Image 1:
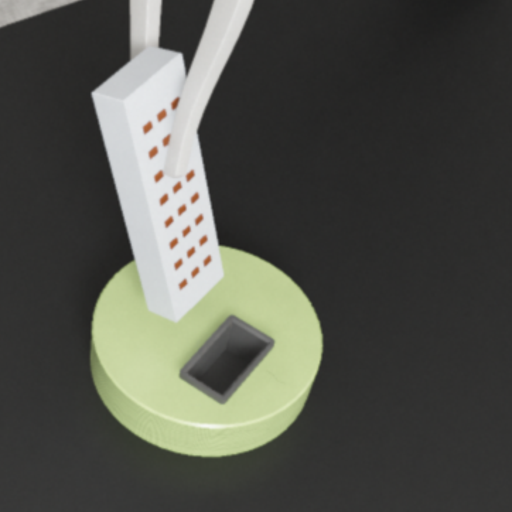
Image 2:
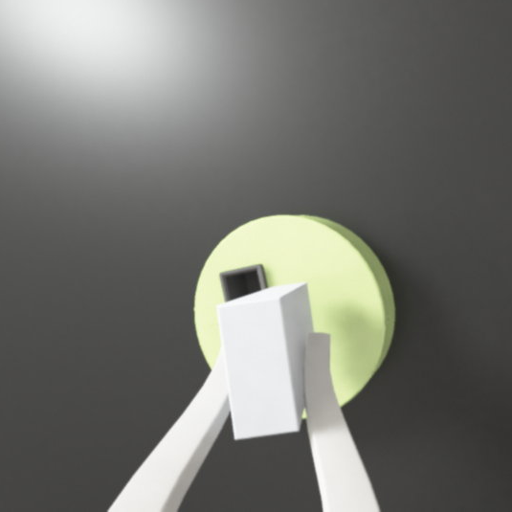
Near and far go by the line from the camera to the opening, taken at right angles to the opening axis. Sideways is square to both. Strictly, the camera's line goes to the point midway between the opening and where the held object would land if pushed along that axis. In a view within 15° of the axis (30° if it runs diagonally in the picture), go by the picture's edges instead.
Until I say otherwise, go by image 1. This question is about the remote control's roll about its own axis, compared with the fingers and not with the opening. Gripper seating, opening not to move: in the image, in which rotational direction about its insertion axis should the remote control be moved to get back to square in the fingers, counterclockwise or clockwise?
Clockwise
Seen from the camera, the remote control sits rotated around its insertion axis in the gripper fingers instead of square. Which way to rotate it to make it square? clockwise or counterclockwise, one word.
clockwise
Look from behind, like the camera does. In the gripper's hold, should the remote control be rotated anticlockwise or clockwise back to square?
It should be rotated clockwise by 9 degrees.
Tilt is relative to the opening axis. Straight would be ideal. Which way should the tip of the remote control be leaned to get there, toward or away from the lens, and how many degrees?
Away from the lens, 6°
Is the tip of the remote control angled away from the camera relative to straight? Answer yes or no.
no
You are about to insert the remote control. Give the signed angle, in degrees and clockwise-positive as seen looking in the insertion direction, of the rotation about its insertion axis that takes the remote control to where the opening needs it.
-4°
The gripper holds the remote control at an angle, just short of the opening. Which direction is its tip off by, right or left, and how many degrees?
Right, 17 degrees
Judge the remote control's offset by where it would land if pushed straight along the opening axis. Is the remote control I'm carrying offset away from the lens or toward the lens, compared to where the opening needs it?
It's offset away from the lens.
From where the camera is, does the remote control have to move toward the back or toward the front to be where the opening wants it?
front
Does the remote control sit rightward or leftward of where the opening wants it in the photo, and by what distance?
Leftward, 24.4 mm
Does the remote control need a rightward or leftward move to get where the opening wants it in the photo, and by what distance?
Rightward, 24.4 mm
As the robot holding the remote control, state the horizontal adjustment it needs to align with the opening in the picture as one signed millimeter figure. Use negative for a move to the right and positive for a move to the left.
-24.4 mm
